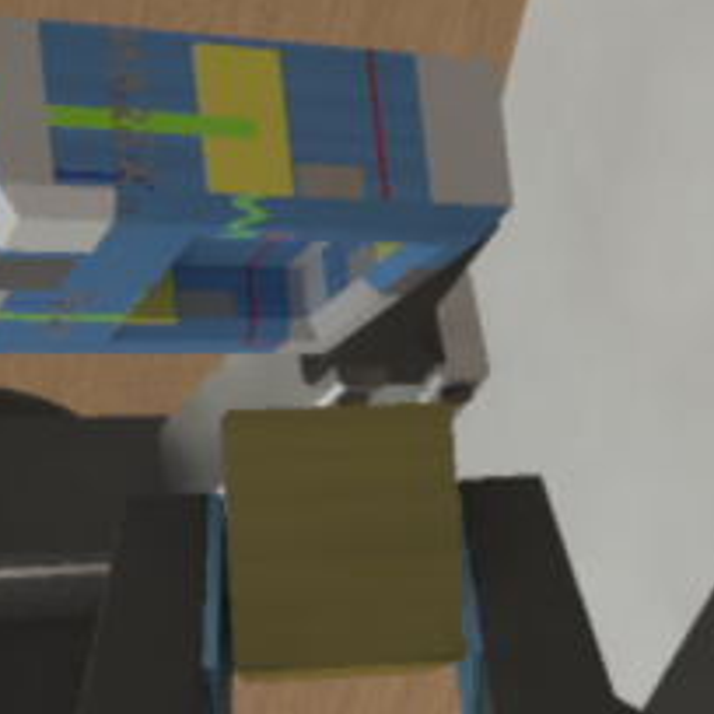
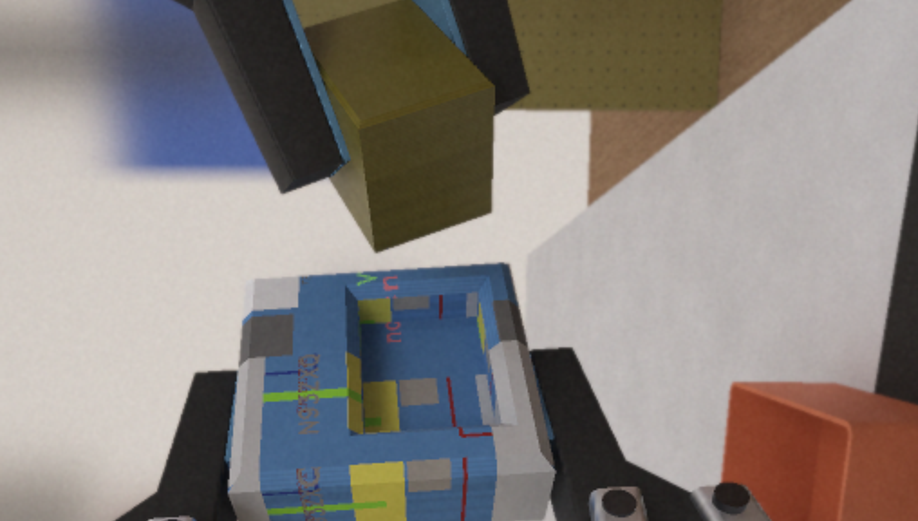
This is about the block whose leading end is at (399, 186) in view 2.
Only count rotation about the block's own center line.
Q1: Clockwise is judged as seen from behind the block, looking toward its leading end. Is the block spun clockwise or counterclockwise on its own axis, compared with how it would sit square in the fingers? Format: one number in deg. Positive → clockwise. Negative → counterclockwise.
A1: 3

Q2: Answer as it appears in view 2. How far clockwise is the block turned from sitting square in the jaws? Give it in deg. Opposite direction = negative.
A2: 3

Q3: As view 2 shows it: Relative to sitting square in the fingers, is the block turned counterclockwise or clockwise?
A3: clockwise
